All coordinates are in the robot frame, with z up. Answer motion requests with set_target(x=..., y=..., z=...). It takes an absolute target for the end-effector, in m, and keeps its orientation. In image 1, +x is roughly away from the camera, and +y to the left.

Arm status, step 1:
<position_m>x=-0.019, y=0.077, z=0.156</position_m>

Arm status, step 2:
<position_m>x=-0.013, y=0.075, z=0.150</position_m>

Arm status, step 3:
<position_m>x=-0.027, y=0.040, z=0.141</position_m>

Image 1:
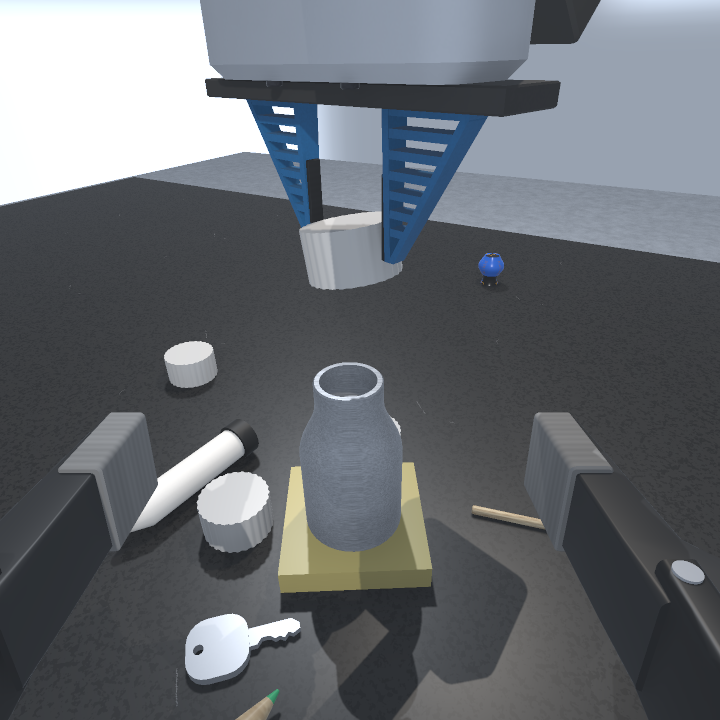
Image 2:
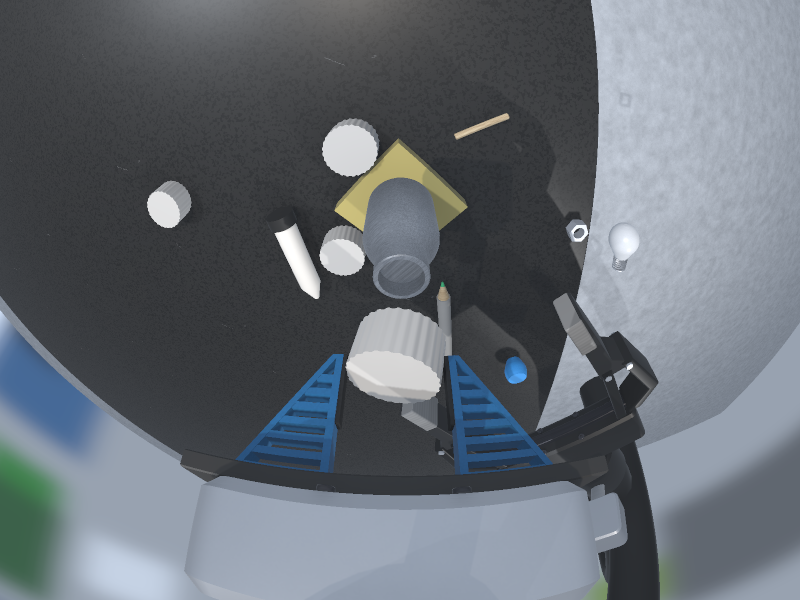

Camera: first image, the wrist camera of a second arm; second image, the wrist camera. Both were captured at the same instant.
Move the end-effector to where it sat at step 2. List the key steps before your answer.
Now at x=-0.027, y=0.040, z=0.141
Move by x=0.014, y=0.035, z=0.009
x: -0.027 + 0.014 = -0.013
y: 0.040 + 0.035 = 0.075
z: 0.141 + 0.009 = 0.150
So: set_target(x=-0.013, y=0.075, z=0.150)
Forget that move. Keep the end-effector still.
set_target(x=-0.027, y=0.040, z=0.141)
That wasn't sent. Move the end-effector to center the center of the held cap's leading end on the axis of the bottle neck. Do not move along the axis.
set_target(x=-0.031, y=0.044, z=0.141)
